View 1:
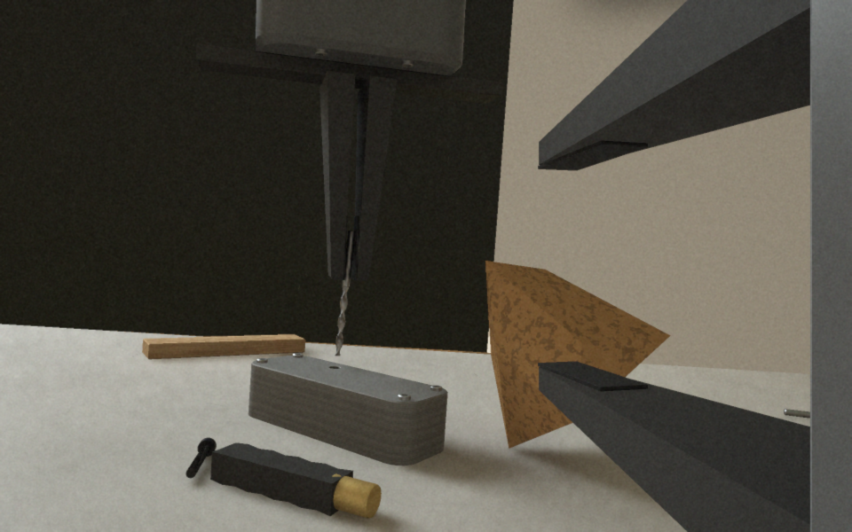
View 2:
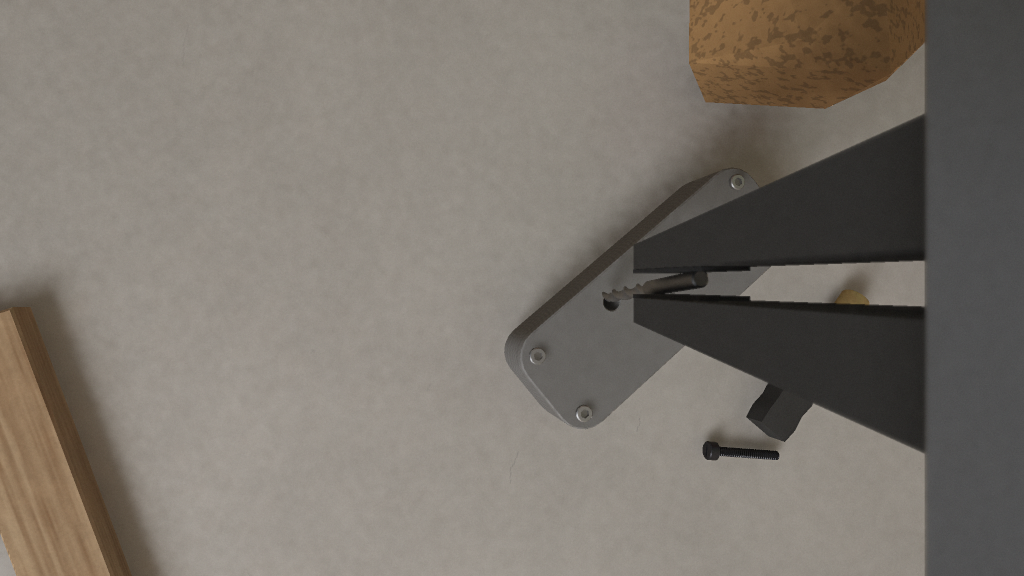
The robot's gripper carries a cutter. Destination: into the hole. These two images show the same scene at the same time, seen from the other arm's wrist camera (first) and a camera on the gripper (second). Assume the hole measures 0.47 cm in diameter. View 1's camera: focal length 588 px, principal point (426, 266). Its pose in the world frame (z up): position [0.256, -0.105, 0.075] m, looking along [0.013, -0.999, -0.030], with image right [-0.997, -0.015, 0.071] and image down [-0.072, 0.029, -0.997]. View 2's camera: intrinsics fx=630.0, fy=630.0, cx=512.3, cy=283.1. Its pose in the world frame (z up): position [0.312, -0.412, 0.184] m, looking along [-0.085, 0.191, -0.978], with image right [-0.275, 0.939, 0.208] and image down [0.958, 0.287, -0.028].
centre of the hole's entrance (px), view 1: (334, 367)
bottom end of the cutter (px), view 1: (337, 355)
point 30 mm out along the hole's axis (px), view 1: (339, 297)
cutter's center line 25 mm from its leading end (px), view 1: (344, 297)
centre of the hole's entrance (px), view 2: (611, 301)
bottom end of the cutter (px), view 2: (606, 296)
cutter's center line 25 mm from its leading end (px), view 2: (641, 290)
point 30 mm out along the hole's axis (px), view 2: (660, 301)
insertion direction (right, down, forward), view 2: [-0.21, 0.03, 0.98]
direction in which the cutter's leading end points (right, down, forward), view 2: [-0.17, 0.08, 0.98]
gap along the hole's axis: 4 mm
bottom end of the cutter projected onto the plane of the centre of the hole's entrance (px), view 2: (600, 296)
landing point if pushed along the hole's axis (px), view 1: (337, 365)
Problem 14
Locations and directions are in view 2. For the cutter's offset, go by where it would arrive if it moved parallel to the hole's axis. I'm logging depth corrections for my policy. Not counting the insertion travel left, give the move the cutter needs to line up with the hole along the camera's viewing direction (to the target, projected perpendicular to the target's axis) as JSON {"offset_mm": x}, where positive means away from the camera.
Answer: {"offset_mm": 3}
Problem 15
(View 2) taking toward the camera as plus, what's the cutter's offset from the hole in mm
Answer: +3 mm
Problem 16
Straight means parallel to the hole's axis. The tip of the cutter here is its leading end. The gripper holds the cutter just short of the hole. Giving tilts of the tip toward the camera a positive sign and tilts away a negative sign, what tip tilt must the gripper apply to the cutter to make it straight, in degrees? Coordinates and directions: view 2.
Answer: +2°
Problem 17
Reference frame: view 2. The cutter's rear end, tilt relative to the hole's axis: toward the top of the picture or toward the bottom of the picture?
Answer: up
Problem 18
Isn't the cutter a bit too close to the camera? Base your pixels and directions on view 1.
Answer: No
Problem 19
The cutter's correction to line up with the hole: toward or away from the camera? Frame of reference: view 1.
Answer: Toward
